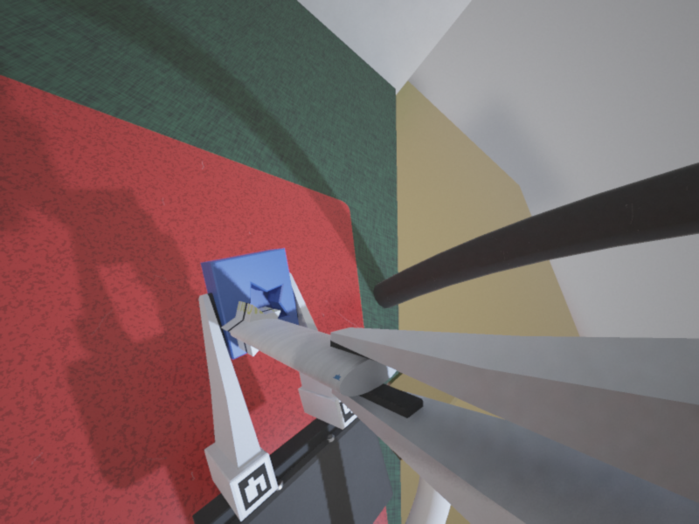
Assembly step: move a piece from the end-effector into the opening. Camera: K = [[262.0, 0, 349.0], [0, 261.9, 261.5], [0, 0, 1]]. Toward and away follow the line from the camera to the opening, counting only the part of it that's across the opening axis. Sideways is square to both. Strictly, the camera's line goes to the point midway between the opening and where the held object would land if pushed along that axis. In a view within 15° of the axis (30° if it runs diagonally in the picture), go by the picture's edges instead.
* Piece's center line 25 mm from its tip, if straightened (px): [270, 332]
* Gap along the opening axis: 0.3 mm
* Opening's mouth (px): [265, 307]
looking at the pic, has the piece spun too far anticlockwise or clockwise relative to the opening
clockwise
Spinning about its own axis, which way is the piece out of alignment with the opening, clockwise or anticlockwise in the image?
It's out clockwise.
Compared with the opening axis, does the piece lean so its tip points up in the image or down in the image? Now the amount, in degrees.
0.6 degrees up
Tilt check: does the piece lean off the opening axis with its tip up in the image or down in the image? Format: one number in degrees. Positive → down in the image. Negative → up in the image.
-0.6
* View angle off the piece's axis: 25.5 degrees
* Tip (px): [245, 323]
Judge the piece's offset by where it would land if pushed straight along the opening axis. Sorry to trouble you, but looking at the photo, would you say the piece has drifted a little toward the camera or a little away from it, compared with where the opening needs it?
toward
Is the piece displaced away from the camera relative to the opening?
No
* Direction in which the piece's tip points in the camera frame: [-0.70, 0.00, 0.72]
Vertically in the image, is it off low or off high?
Low
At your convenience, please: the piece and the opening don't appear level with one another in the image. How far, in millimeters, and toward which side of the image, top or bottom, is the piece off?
Toward the bottom, 10.0 mm
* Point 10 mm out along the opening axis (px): [275, 309]
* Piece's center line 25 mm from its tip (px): [270, 332]
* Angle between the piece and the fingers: 1.0 degrees
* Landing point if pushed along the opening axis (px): [245, 323]
